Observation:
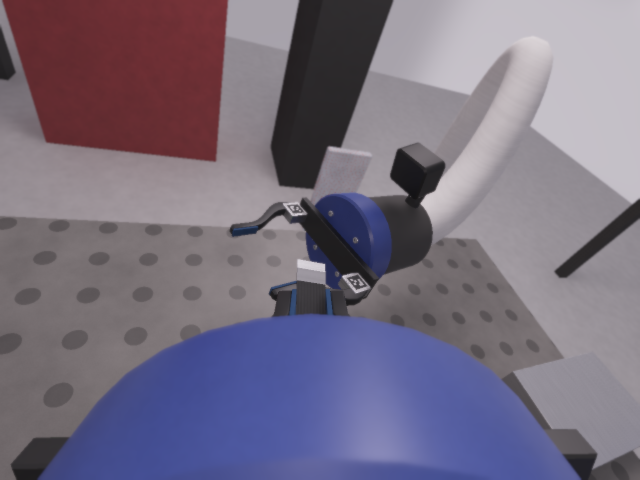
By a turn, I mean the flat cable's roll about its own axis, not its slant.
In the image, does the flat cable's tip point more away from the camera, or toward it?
Away
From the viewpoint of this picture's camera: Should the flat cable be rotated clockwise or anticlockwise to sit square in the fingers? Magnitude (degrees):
Anticlockwise, 19°
